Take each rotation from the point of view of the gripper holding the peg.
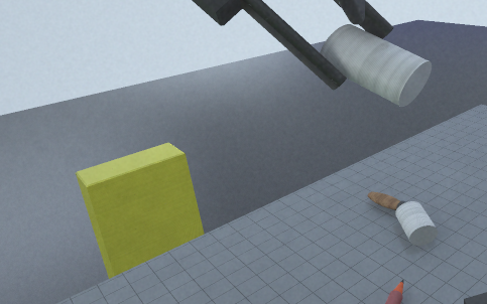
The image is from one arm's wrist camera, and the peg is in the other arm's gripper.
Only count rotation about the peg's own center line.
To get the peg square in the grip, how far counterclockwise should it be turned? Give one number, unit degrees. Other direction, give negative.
-22

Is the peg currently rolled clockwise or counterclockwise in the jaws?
counterclockwise
